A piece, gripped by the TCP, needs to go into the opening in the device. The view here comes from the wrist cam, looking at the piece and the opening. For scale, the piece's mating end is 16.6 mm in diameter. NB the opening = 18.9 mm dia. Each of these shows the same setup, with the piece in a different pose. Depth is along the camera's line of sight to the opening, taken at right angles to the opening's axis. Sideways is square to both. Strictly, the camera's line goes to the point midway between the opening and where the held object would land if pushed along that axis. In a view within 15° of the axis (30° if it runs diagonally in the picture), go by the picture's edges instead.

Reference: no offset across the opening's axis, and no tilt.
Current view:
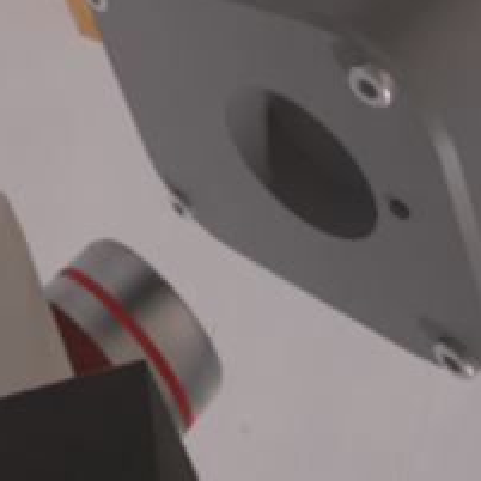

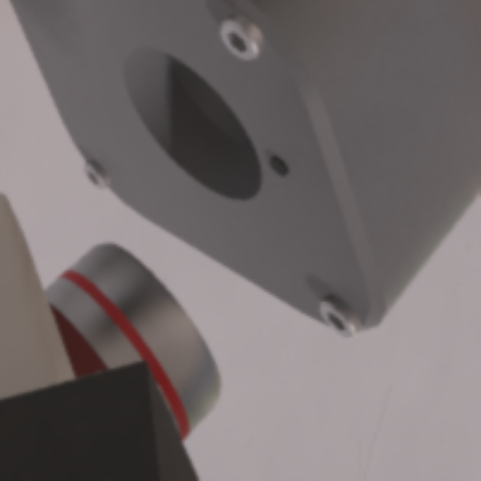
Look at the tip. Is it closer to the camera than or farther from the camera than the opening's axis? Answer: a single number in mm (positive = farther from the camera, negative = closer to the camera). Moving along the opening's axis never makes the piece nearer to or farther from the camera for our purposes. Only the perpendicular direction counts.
0.6

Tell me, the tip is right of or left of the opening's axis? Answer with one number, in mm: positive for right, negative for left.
10.5

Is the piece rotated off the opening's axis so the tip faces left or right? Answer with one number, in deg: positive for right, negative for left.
2.5
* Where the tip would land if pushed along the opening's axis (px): x=261, y=206

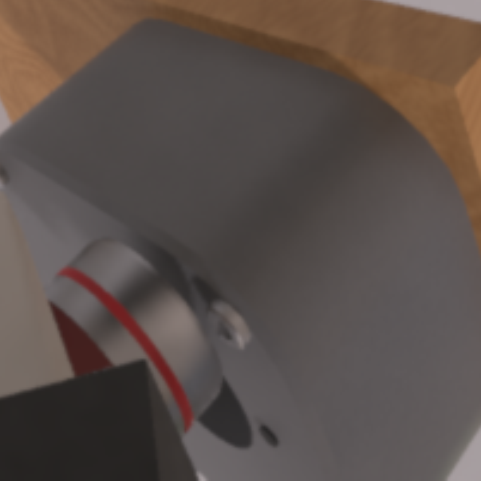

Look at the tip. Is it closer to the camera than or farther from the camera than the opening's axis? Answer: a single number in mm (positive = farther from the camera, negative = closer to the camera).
-14.1

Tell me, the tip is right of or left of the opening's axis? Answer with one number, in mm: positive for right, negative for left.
-4.8

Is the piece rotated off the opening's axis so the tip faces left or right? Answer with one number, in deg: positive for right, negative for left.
-0.1
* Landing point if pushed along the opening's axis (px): x=173, y=291

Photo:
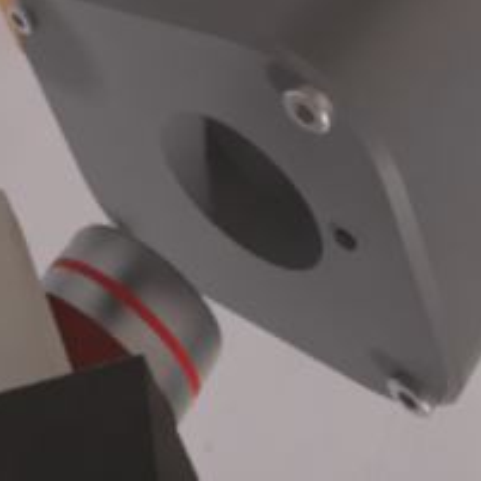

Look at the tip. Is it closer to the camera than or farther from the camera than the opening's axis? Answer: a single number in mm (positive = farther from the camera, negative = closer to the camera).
4.5

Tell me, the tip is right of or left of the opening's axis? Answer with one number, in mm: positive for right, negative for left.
-0.3

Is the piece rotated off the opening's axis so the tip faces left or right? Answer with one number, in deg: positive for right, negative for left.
-5.2
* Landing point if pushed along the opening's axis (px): x=220, y=203

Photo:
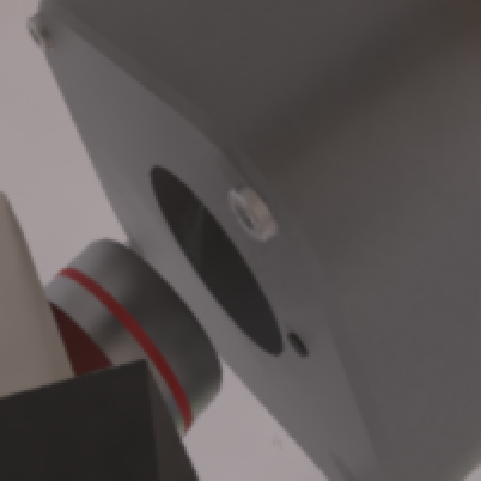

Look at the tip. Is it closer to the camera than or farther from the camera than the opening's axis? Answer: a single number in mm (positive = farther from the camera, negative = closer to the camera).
2.9

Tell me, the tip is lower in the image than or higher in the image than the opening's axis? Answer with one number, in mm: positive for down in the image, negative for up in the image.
0.7

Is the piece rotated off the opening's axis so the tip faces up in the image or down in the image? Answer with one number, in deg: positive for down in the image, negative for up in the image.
-8.2
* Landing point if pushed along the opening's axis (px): x=211, y=269

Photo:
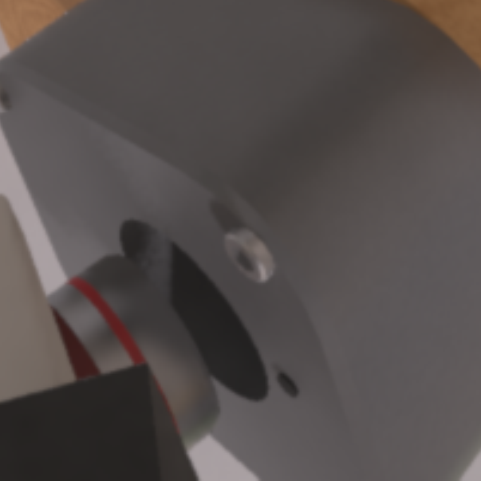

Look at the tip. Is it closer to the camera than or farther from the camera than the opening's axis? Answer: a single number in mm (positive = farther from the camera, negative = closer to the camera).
0.0

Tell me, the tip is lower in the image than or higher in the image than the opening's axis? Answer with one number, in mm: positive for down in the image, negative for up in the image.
0.0

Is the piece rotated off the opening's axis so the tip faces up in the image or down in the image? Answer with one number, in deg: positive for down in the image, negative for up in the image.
6.2
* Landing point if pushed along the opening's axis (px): x=189, y=308

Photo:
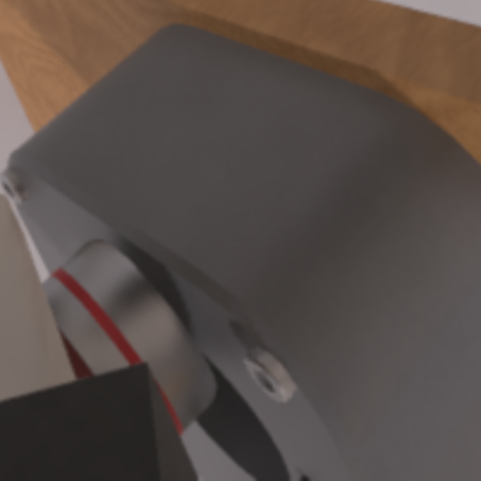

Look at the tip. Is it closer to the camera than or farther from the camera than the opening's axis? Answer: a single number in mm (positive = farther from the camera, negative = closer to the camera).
-10.8

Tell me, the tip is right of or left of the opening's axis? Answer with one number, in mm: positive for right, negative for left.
-8.6

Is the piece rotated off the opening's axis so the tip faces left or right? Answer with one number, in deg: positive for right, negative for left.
1.8
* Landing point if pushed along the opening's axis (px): x=165, y=299

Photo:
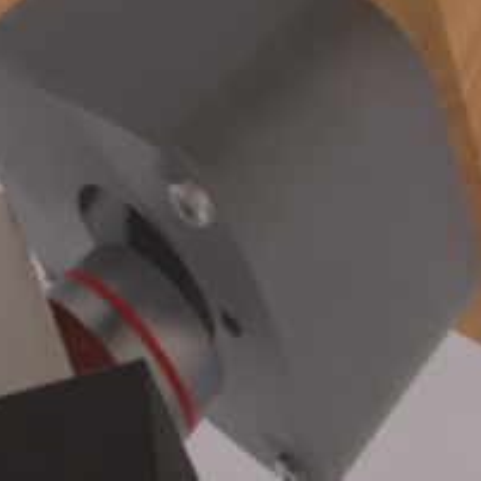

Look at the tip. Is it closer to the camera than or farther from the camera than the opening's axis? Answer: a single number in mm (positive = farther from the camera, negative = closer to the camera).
-4.1

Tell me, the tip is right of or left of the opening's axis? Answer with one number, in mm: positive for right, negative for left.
4.3

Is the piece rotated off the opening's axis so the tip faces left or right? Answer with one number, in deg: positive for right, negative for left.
0.9
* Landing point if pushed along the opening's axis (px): x=182, y=290
